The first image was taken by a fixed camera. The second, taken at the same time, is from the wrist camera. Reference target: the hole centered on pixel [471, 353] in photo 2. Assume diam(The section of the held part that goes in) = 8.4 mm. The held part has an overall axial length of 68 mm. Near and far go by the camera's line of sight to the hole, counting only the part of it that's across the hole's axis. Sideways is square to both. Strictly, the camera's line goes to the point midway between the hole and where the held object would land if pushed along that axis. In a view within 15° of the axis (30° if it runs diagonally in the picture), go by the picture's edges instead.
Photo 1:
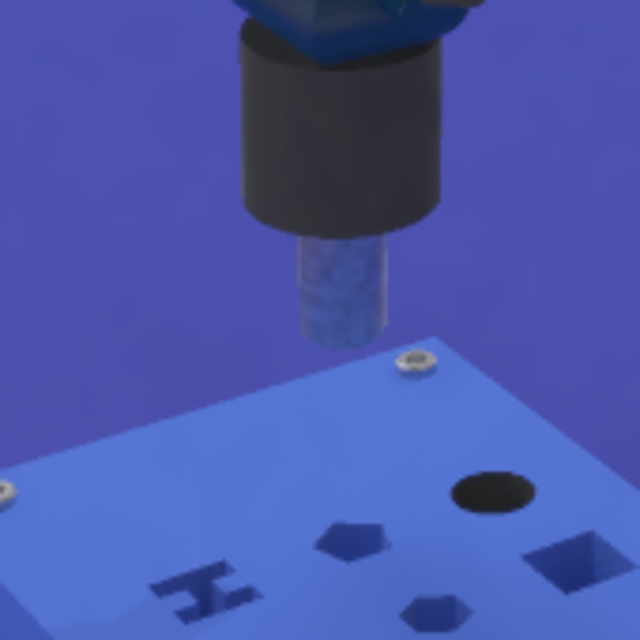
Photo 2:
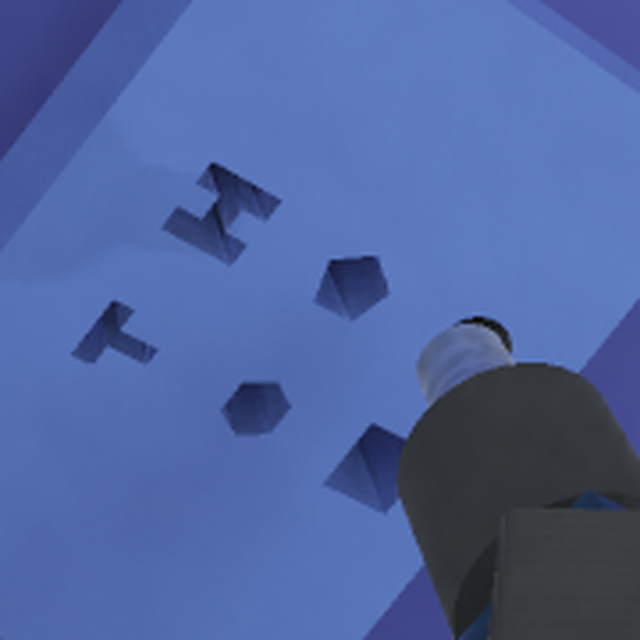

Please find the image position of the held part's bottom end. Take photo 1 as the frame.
[341, 329]

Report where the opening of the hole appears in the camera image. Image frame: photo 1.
[493, 492]

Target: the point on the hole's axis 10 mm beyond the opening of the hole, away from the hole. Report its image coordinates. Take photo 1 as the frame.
[491, 405]

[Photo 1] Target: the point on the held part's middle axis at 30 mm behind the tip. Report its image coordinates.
[341, 51]

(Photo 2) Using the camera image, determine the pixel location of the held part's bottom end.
[460, 361]

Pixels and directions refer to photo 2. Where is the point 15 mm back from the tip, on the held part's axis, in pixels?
[508, 460]

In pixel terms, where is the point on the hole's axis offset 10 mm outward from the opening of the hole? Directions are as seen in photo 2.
[499, 405]

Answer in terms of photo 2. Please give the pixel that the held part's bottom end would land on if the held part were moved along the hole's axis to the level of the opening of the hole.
[405, 255]

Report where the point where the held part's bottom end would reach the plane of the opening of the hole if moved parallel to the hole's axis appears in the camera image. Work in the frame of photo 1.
[348, 509]

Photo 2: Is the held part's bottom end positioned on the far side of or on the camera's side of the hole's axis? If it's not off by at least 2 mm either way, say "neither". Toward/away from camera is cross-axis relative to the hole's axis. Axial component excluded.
camera's side

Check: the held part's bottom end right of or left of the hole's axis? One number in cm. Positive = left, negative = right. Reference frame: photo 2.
0.14

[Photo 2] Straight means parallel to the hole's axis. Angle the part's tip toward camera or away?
away

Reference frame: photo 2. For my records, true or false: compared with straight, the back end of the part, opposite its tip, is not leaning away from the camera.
False
